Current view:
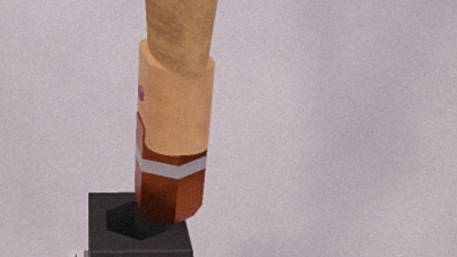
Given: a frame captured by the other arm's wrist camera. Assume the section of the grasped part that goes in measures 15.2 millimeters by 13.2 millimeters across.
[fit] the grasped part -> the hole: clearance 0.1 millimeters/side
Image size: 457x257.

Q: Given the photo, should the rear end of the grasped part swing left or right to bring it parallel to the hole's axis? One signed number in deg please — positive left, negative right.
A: -1
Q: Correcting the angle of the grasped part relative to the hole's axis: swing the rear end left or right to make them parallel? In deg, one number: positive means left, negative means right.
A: -1
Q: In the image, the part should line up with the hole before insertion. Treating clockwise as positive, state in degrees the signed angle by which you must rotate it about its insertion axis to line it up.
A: +5°
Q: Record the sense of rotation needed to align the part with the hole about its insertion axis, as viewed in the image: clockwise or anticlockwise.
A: clockwise
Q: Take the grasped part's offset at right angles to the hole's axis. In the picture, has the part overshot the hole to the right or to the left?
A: It has overshot to the right.
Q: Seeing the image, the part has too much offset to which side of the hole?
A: The right
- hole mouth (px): [137, 219]
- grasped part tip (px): [167, 209]
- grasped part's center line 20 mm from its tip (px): [172, 125]
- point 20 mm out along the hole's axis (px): [141, 134]
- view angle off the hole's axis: 56°
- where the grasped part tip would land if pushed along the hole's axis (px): [166, 216]
